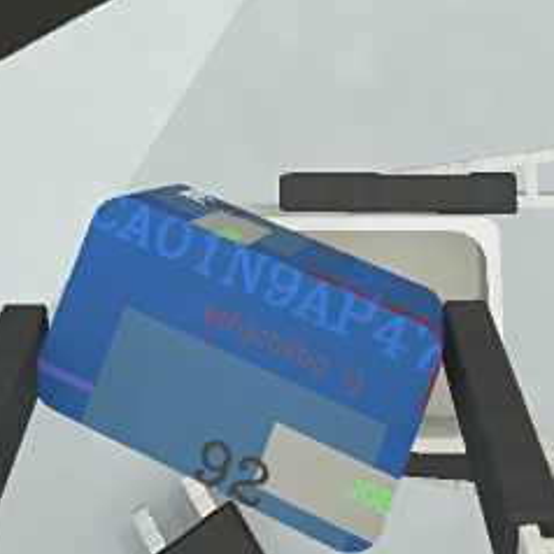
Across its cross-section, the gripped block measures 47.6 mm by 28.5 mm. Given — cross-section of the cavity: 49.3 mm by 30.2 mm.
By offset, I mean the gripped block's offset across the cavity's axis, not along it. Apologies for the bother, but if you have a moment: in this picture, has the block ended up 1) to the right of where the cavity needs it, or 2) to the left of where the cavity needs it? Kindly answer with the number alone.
2
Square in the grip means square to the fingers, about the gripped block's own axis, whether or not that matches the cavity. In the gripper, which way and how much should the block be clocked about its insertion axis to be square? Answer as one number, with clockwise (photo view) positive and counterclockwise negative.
-22°
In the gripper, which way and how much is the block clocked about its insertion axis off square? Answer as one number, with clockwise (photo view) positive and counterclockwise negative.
22°
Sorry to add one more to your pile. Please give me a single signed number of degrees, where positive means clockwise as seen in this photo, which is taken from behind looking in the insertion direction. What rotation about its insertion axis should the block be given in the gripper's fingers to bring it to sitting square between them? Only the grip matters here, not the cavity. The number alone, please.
-22
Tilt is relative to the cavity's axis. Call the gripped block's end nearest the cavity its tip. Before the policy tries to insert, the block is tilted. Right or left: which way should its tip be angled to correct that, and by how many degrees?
Left, 5 degrees
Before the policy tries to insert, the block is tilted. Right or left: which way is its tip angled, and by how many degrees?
Right, 5 degrees
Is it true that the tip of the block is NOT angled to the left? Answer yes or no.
yes
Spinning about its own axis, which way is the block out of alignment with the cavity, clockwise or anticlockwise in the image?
It's out clockwise.
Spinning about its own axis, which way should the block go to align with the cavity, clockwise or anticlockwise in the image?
It should go anticlockwise.
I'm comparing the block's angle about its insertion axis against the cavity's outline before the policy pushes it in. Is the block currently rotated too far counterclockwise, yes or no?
No.
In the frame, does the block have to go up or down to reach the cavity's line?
It has to go down in the frame.
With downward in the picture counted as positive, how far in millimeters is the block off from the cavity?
-1 mm
